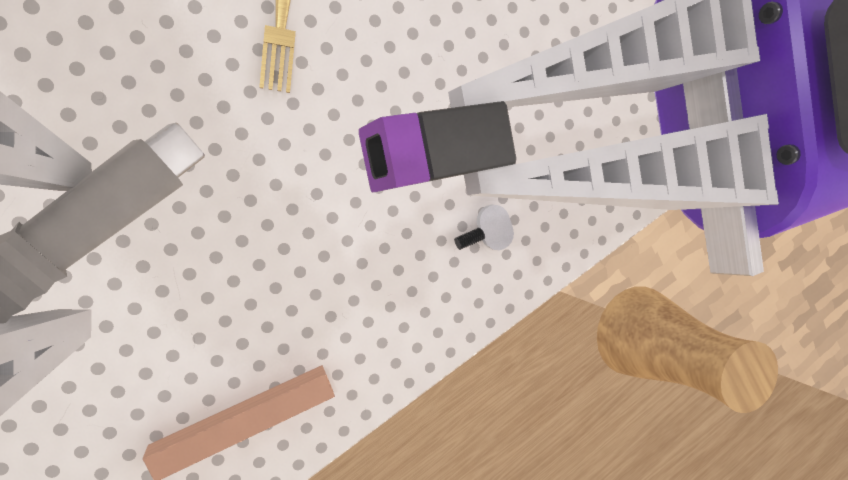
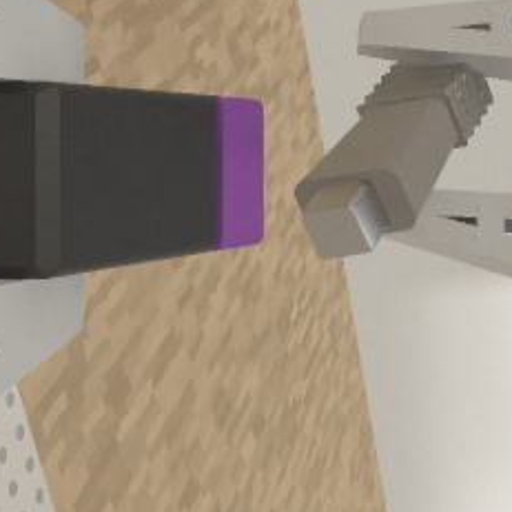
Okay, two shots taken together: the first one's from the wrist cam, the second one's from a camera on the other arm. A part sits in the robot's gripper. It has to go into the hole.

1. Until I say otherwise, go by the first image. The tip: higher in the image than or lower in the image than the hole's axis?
Higher

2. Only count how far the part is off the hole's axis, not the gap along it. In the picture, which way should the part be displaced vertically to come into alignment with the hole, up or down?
Down

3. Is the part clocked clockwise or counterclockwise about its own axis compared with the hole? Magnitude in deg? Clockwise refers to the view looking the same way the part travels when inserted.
11° clockwise

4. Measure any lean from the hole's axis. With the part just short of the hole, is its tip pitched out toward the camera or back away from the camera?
Back away from the camera

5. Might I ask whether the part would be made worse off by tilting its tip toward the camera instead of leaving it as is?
No

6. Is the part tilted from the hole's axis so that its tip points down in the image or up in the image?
Up

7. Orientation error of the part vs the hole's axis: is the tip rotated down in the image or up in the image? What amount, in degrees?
29° up

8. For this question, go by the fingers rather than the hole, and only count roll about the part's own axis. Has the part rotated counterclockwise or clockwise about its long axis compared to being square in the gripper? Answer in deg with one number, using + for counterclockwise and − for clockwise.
-10

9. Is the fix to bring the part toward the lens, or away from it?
Toward the lens, 1.6 mm.

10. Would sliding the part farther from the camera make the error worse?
Yes
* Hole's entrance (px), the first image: (376, 157)
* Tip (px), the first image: (187, 139)
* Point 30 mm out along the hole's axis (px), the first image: (205, 185)
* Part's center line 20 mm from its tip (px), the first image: (76, 222)
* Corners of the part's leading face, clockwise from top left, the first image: (168, 123), (176, 121), (207, 156), (197, 156)
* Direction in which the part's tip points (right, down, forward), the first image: [0.65, -0.67, 0.35]
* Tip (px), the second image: (335, 233)
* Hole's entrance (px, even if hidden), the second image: (190, 171)
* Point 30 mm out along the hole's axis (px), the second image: (338, 166)
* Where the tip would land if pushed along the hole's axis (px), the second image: (181, 260)
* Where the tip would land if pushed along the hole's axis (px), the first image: (366, 116)
